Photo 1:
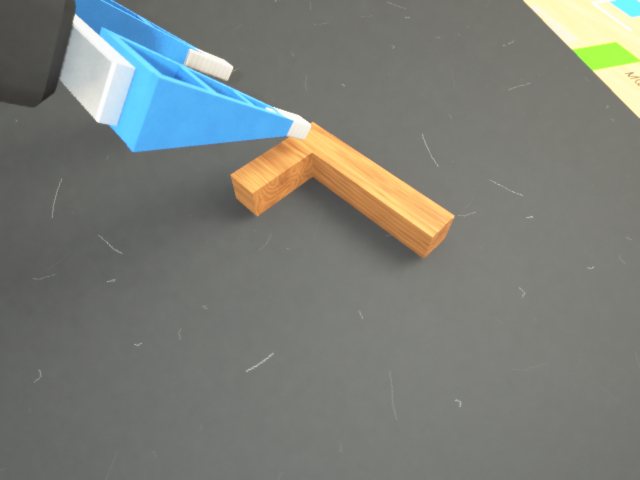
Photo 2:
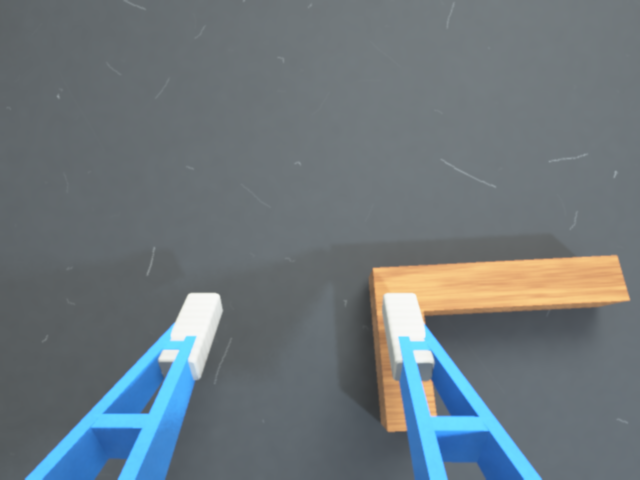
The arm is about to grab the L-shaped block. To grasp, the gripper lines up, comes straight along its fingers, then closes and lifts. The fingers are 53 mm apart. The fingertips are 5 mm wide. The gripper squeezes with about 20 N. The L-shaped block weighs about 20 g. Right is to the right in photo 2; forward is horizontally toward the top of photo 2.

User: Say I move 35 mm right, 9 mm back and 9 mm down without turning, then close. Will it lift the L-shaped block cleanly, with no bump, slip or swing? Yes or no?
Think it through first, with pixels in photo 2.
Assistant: Open fingertips: (328, 333) and (484, 333)
Their height above the table: 15 mm
Way in: clear.
The fingers overlap it by 5 mm from their tips.
Width at the pads: 15 mm
Once gripped, the pads press on it head-on.
Weight: about 20 g
Center of mass: (464, 311)
The pads can hold that.
Answer: Yes
